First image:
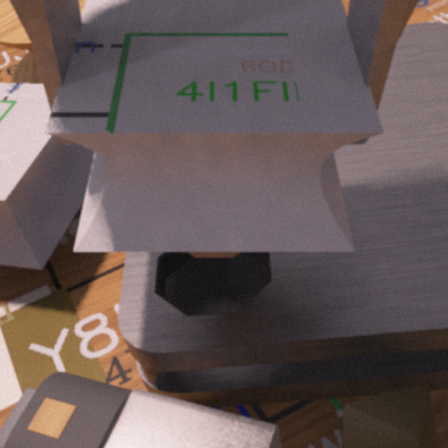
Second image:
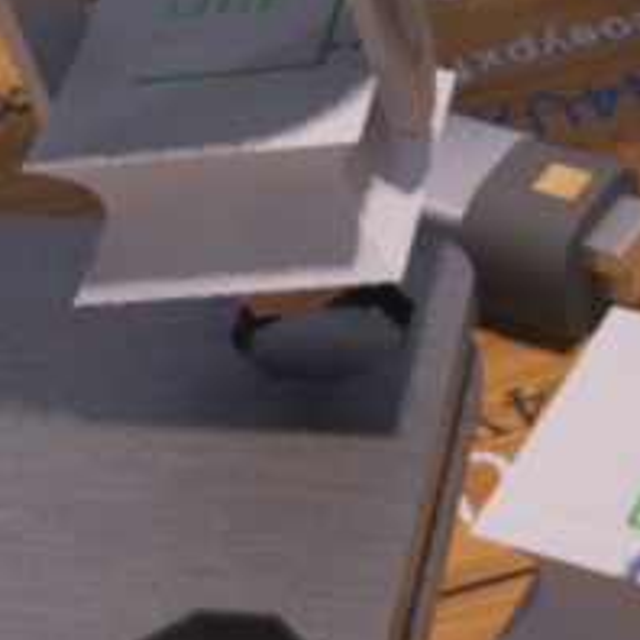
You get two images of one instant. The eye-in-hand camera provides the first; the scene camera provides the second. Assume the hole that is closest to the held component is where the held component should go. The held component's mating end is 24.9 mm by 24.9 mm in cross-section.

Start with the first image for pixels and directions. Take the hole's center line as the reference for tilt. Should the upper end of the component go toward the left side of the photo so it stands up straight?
Yes

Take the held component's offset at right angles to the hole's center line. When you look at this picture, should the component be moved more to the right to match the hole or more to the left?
left

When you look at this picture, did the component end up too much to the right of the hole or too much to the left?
right

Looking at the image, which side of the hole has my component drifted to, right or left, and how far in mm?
Right, 2.5 mm

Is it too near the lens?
No

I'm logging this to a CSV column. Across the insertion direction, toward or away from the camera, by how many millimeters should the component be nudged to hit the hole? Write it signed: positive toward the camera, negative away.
1.9

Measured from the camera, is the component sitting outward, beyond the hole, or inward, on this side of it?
Outward
